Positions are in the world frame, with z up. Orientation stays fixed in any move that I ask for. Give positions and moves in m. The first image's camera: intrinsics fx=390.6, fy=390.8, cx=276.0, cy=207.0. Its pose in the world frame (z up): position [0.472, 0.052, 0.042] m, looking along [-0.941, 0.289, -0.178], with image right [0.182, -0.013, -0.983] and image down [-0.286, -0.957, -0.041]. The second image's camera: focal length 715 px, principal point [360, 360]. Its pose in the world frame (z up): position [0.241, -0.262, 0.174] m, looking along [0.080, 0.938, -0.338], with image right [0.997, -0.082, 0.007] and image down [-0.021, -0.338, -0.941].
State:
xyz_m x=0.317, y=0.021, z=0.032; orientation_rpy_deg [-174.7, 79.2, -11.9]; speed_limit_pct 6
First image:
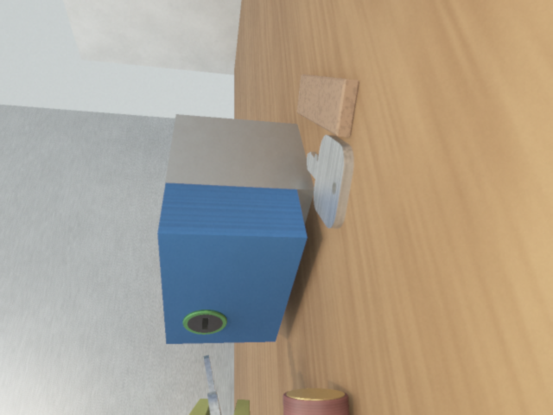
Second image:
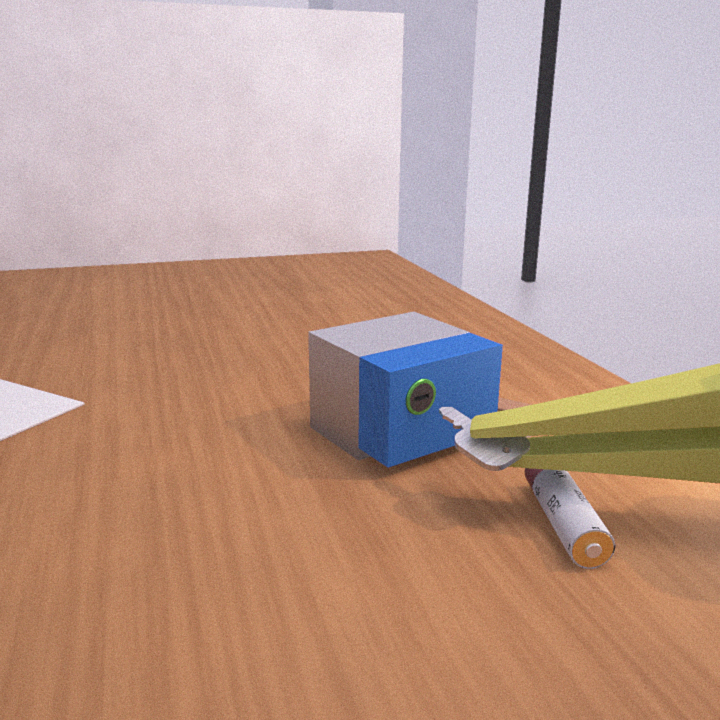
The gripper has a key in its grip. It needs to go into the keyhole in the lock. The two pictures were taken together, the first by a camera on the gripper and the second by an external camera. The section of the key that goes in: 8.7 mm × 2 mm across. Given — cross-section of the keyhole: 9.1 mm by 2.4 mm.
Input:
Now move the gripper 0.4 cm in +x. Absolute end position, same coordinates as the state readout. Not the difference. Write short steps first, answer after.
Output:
Now at x=0.317, y=0.021, z=0.032
Move by x=0.004, y=0.000, z=0.000
x: 0.317 + 0.004 = 0.321
y: 0.021 + 0.000 = 0.021
z: 0.032 + 0.000 = 0.032
So: x=0.321, y=0.021, z=0.032
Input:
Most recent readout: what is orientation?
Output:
[-174.7, 79.2, -11.9]
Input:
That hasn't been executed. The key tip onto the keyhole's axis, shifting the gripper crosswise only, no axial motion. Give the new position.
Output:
x=0.317, y=0.021, z=0.033
